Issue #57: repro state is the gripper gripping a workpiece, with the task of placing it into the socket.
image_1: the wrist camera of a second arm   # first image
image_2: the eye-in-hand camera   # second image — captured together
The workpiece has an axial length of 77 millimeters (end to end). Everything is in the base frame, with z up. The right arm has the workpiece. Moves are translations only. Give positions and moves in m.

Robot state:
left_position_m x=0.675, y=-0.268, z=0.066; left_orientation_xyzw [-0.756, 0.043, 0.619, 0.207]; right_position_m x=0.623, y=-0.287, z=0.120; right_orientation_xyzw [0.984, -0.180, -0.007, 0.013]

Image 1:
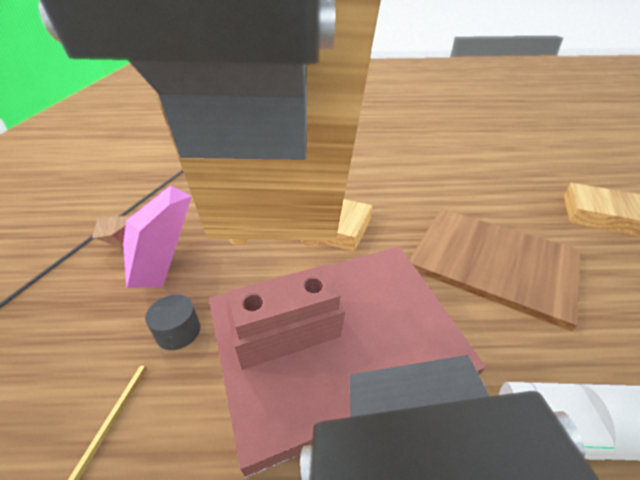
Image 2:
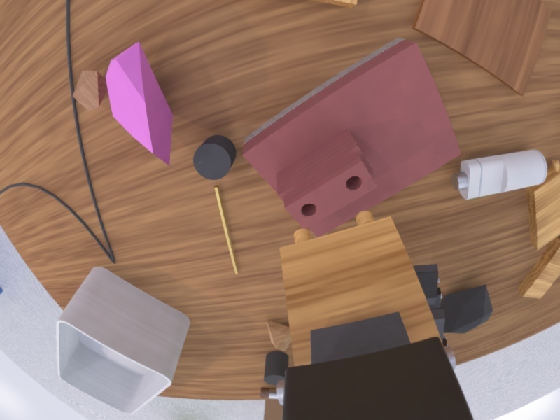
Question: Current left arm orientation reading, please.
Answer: [-0.756, 0.043, 0.619, 0.207]
